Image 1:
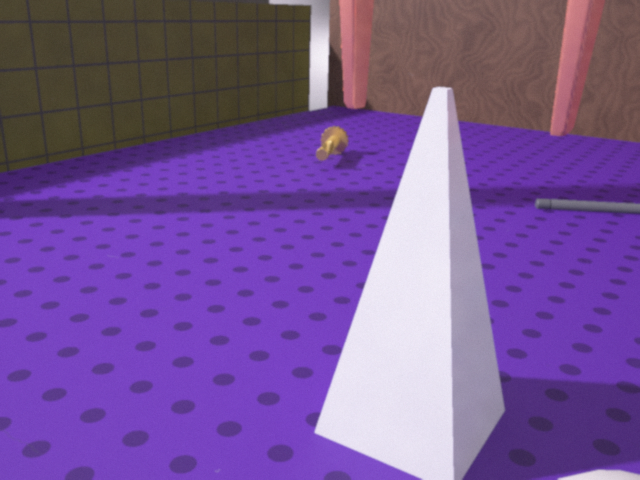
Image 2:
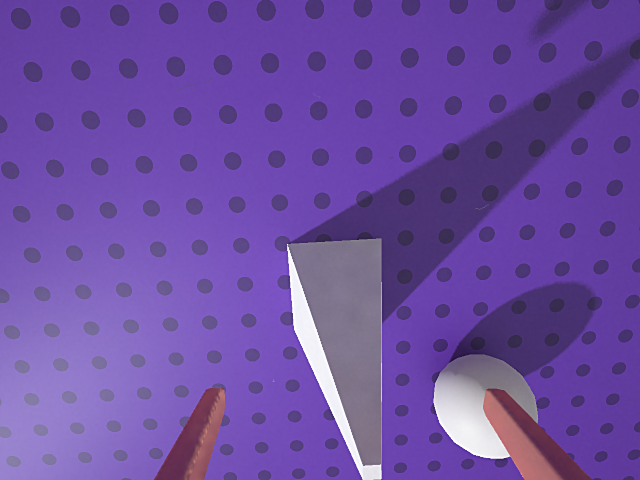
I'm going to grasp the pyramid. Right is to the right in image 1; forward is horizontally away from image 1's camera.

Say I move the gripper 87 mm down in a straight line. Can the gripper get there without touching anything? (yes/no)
yes
